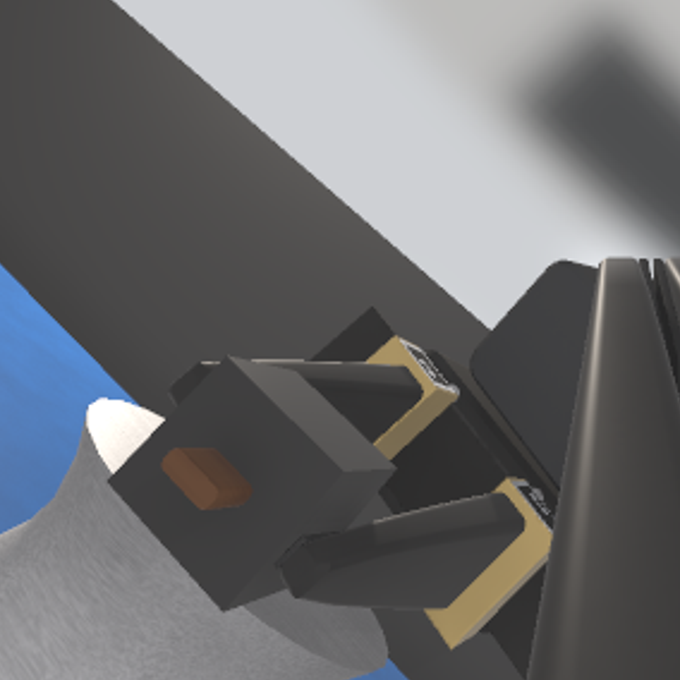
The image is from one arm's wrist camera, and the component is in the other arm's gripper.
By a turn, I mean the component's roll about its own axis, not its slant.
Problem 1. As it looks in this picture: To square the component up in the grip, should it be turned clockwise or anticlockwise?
Clockwise

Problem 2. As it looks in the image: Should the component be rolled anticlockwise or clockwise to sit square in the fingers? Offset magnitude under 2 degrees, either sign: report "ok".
Clockwise

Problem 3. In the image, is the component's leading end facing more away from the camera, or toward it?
Toward

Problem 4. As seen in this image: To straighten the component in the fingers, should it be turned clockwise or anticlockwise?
Clockwise
